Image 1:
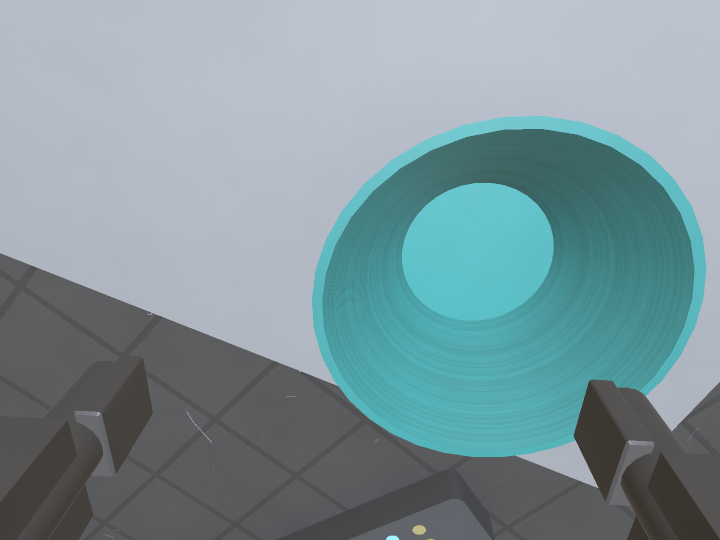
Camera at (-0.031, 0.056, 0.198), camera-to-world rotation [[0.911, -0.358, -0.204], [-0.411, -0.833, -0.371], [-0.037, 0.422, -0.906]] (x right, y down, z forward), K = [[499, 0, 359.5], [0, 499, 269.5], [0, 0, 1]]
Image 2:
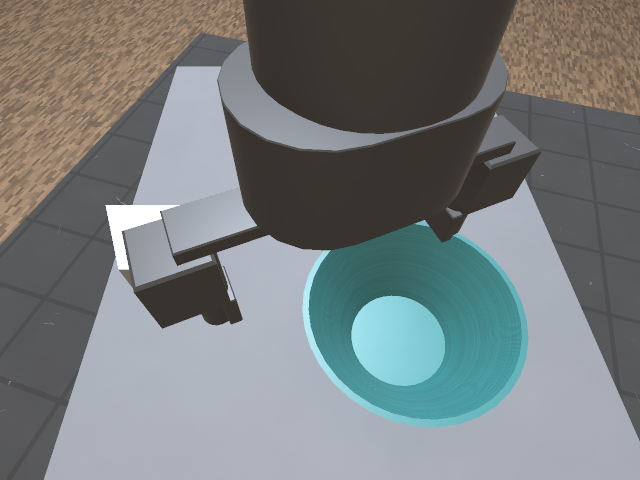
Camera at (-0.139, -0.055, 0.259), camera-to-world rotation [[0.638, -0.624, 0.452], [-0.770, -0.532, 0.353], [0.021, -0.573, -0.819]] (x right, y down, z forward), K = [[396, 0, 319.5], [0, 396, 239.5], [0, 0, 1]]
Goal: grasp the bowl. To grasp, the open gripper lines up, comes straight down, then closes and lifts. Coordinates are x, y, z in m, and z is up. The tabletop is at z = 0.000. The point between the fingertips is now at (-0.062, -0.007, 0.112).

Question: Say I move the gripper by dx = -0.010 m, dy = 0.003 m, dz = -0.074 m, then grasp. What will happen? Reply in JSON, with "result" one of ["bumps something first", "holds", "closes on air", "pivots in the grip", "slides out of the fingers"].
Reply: {"result": "pivots in the grip"}

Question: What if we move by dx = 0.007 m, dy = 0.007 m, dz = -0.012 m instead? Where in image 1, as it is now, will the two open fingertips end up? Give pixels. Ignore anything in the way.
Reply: (177, 320) and (582, 340)
